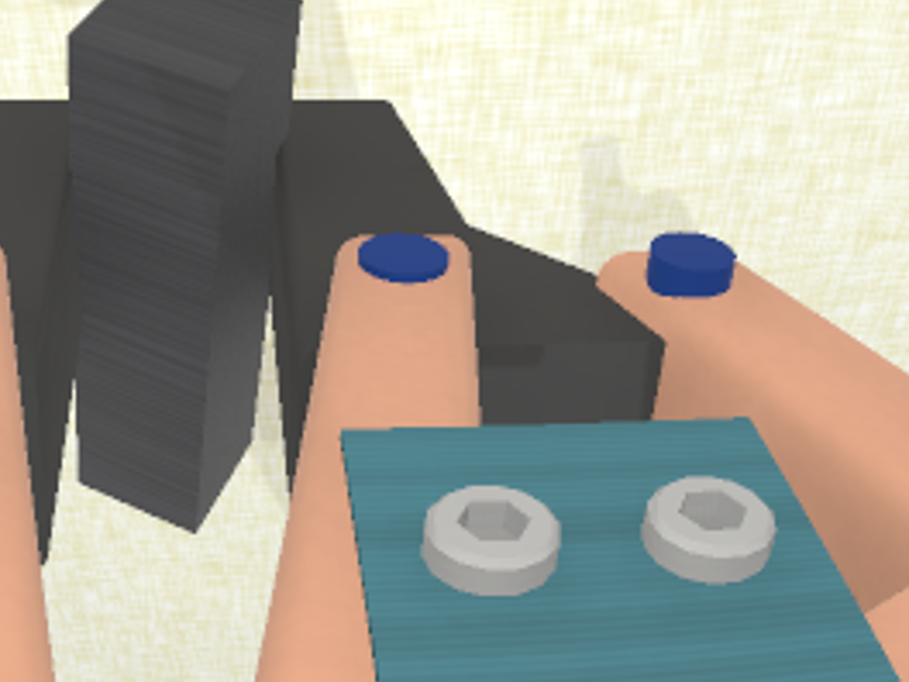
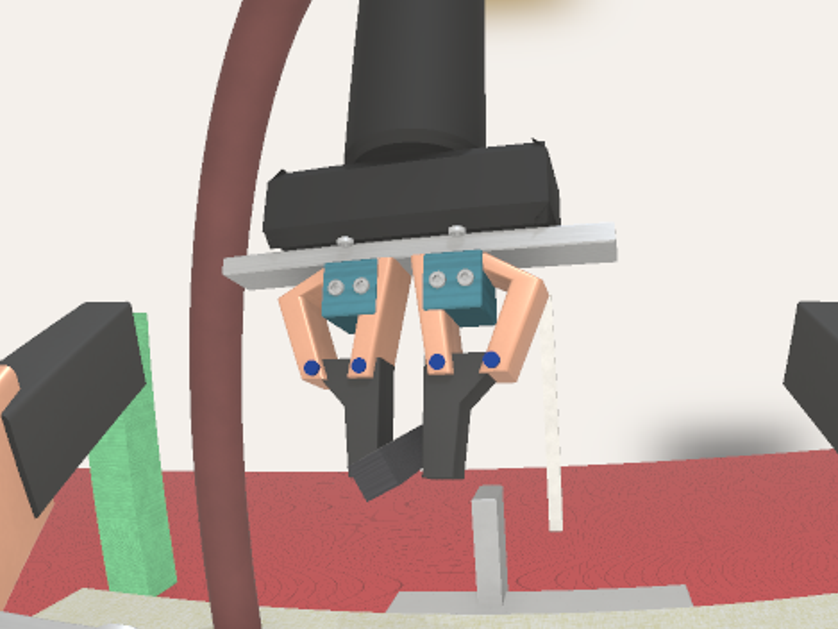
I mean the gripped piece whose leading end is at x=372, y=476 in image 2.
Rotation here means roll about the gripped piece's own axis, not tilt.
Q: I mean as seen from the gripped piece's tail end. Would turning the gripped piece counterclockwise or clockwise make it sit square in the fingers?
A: Counterclockwise

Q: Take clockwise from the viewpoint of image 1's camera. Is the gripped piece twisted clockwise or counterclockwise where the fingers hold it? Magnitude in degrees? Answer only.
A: 26.4 degrees clockwise

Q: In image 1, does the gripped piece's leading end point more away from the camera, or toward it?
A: Away

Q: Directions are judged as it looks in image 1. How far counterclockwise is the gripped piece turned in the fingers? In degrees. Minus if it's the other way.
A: -26.4
